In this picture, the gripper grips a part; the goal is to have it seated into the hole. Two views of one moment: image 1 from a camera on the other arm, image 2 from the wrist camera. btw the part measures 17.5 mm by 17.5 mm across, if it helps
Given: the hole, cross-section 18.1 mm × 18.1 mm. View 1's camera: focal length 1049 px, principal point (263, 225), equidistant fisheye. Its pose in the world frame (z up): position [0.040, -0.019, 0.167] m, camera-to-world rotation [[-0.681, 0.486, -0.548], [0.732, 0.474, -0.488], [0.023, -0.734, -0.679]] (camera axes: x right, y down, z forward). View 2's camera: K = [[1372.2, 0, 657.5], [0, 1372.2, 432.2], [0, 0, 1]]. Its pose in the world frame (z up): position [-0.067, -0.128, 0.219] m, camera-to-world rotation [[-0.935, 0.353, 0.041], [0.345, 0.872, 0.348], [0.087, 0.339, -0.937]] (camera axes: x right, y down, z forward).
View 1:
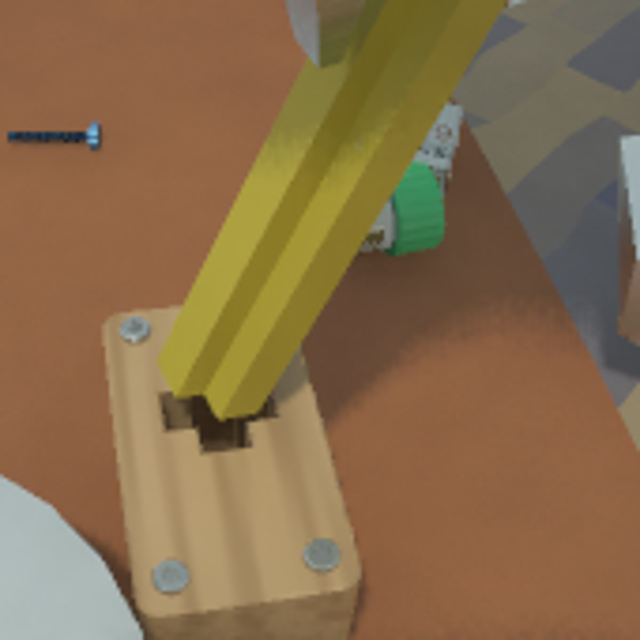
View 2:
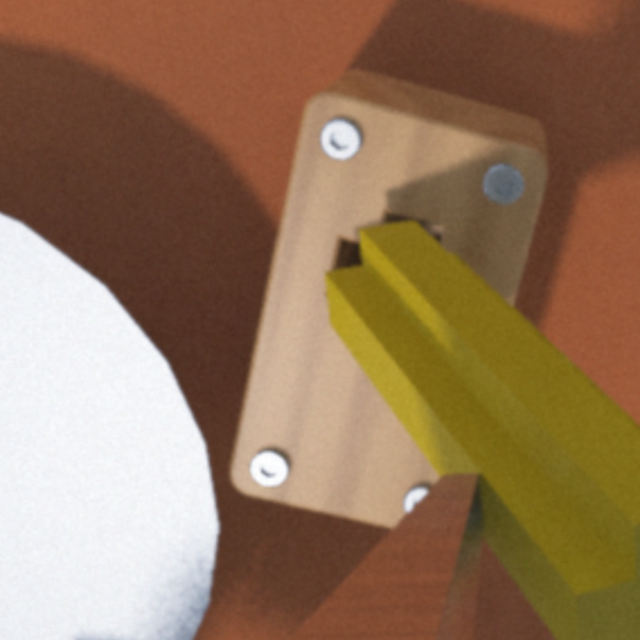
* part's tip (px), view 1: (213, 372)
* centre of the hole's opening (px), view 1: (218, 403)
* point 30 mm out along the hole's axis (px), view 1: (216, 272)
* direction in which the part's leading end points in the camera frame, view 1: [-0.38, 0.72, 0.57]
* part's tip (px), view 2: (392, 288)
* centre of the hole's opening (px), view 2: (400, 283)
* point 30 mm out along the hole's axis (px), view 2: (377, 344)
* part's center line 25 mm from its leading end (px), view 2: (452, 355)
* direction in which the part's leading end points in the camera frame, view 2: [-0.43, -0.40, 0.81]
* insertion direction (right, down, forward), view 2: [-0.09, -0.34, 0.94]
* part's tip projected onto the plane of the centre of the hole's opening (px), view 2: (397, 276)
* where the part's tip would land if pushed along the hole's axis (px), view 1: (214, 399)
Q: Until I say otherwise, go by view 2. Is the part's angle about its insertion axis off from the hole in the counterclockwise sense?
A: Yes.
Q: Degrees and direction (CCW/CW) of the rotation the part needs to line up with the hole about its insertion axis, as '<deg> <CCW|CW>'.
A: 18 CW
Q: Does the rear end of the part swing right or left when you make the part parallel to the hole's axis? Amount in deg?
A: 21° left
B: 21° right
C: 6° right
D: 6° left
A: A
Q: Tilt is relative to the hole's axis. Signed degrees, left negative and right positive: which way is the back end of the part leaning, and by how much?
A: +21°
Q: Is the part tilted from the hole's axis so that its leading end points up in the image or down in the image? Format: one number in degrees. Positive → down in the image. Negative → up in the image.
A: -6
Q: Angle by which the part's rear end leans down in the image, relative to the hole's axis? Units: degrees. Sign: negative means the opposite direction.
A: 6
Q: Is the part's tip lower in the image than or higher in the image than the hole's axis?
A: higher
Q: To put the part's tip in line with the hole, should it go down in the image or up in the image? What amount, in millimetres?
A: 1.0 mm down
